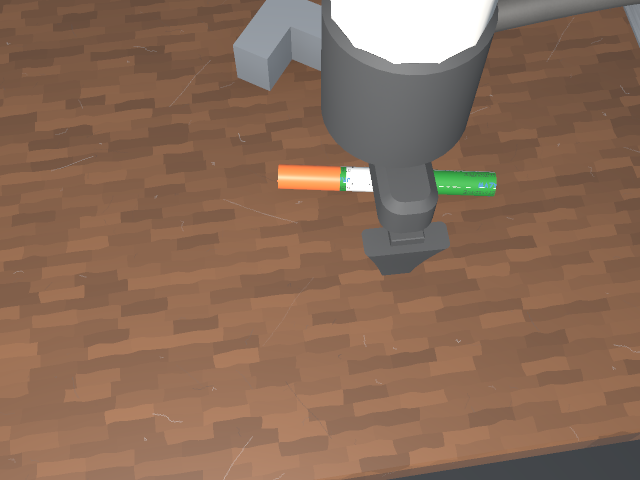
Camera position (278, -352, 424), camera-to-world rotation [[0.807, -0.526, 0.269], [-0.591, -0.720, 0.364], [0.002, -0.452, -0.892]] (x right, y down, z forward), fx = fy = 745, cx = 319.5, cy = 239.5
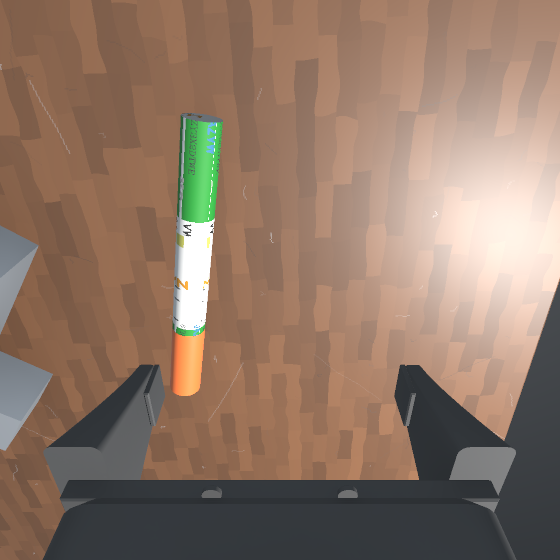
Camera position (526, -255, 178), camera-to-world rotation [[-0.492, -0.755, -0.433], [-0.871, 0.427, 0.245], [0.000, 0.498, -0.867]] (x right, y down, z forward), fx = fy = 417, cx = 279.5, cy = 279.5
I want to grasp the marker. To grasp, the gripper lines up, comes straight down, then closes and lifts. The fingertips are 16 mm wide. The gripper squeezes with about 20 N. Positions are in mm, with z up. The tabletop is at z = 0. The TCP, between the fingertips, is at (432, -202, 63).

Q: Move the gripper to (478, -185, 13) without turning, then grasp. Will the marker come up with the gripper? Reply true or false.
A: false

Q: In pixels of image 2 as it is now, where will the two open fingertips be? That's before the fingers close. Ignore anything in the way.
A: (95, 244) and (293, 244)

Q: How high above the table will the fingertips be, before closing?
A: 13 mm
